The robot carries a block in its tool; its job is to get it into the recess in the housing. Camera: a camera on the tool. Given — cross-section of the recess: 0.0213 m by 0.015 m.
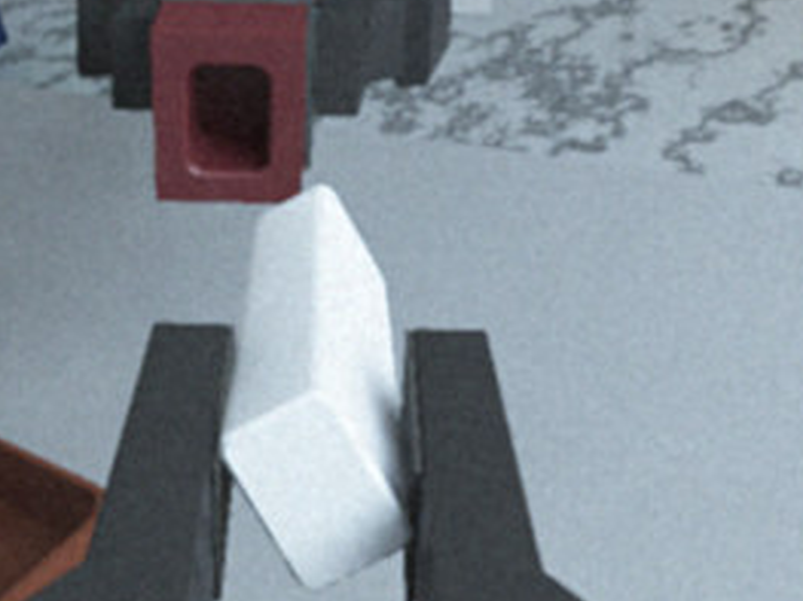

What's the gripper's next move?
Tilt the block's back end 10 degrees away from the camera, pivoting on its tip. Twist it 30 degrees clockwise, as seen from its back end. Shift the block 17 mm left and 3 mm away from the camera. Then guide it straight in.
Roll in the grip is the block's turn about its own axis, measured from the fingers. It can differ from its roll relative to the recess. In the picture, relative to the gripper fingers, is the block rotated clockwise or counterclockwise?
It's rotated counterclockwise.
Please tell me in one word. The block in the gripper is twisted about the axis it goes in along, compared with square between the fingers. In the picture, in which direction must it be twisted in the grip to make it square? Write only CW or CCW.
CW
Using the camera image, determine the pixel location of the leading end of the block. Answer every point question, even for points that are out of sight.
[319, 255]
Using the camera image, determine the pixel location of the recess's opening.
[228, 120]
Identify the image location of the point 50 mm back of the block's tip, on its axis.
[317, 404]
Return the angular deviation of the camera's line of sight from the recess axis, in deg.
24 degrees
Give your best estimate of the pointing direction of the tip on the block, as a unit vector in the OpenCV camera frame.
[-0.01, -0.21, 0.98]
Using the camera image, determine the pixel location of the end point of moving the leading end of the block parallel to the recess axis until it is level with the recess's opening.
[323, 113]
